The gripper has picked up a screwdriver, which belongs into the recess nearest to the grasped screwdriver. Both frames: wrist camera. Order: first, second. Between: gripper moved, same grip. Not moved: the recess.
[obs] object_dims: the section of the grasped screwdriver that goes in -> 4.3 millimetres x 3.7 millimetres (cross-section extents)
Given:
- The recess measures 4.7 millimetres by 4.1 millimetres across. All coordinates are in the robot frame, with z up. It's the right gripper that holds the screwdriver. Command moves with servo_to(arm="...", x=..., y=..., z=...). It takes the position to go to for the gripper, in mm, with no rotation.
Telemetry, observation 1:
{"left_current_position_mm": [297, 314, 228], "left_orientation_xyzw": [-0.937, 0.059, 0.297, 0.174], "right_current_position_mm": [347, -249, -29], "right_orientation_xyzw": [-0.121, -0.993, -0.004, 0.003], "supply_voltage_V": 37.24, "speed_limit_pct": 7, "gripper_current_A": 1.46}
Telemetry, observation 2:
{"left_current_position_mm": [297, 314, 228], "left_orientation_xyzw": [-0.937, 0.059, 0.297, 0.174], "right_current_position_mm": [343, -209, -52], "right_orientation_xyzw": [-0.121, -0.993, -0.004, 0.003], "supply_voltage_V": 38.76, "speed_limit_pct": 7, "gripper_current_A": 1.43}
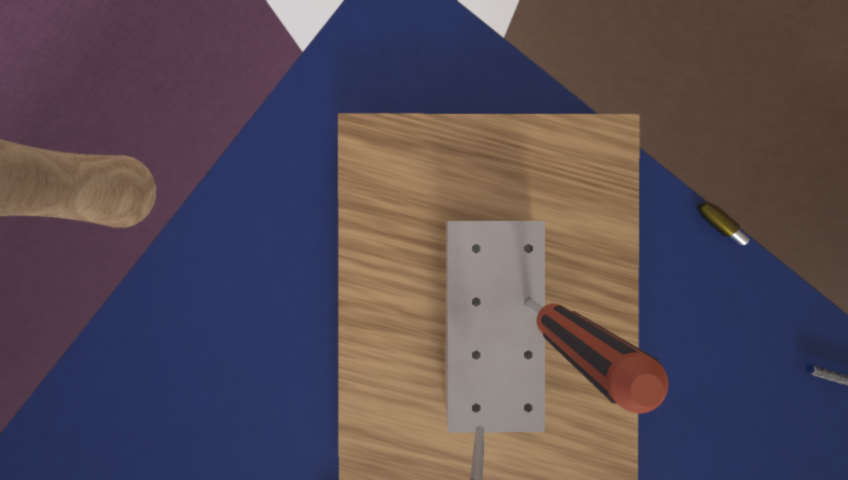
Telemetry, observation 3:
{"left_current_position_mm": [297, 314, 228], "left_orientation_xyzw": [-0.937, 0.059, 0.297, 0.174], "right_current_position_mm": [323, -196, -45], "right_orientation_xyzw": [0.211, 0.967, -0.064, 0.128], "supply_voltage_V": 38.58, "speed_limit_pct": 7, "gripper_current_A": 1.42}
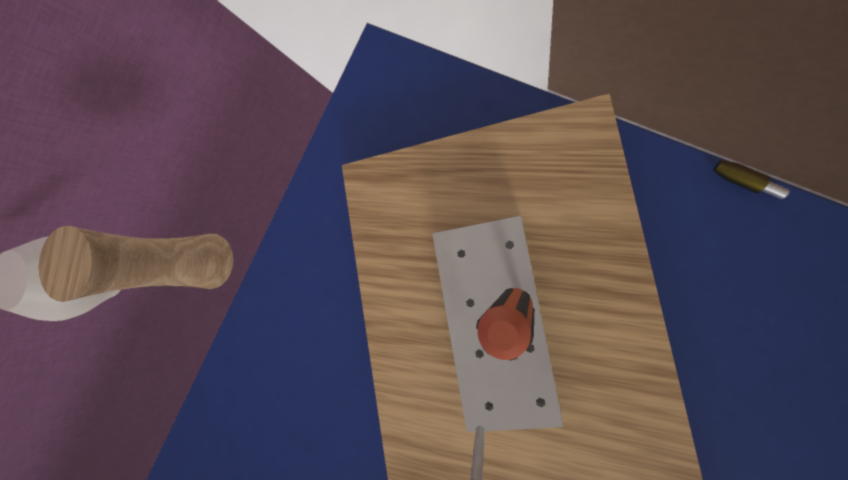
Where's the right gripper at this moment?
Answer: [323, -196, -45]
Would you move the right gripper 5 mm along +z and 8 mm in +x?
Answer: servo_to(arm="right", x=331, y=-196, z=-40)
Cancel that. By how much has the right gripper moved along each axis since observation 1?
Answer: [-24, 53, -16]
